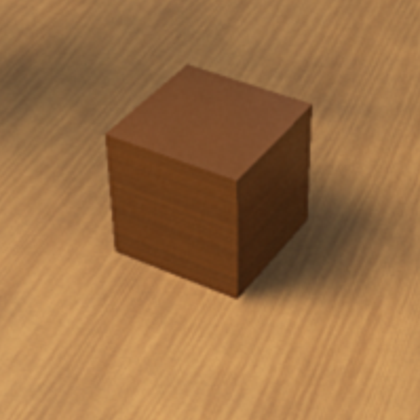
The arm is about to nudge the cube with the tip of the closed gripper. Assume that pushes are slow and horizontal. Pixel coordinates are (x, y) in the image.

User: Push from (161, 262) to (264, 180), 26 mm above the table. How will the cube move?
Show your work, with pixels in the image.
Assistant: In the image, it goes mostly right.
The center of mass is at (211, 179). Projected to the push's height, it's at (211, 170).
The push's line passes below the center of mass.
Pushing right, below the center of mass, turns it counterclockwise.
Answer: It slides, and turns counterclockwise by about 35° (seen from above).
